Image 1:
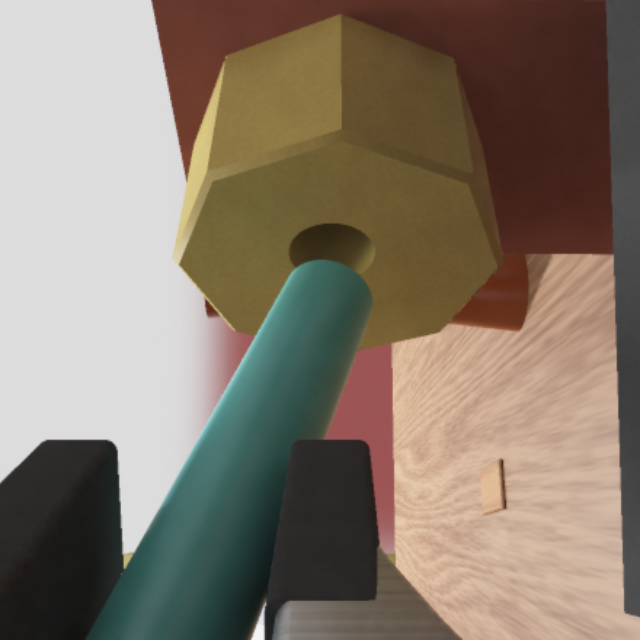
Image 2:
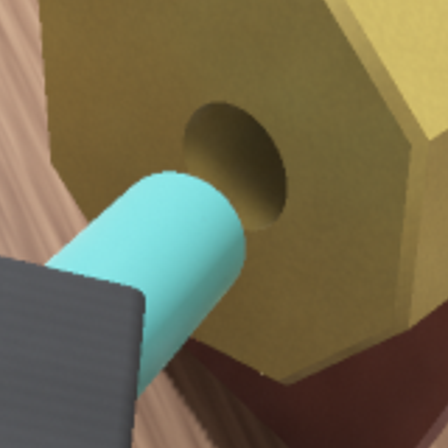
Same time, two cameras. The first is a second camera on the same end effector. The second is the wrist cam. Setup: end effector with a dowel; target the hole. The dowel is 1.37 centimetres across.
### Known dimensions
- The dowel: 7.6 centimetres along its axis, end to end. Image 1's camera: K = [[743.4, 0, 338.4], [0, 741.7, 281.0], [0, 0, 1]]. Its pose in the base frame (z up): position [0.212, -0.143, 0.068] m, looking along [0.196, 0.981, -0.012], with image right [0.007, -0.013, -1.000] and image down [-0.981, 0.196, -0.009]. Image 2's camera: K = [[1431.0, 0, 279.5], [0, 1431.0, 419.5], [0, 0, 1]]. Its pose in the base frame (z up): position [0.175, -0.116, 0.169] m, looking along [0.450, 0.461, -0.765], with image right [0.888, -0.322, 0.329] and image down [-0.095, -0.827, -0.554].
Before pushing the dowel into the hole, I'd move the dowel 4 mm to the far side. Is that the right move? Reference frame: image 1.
Not yet. Swing the dowel's tail end 15 deg right and 16 deg to the far side, pivoting on its tip. Then make that move, and push it straight in.
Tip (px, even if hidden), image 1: [331, 292]
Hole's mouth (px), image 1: [331, 253]
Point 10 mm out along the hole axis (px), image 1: [331, 300]
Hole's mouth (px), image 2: [234, 167]
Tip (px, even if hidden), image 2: [186, 232]
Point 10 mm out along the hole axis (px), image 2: [169, 204]
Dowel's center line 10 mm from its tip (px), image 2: [147, 272]
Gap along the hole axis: 11 mm
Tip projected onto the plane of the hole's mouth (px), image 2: [257, 189]
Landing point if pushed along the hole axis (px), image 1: [332, 238]
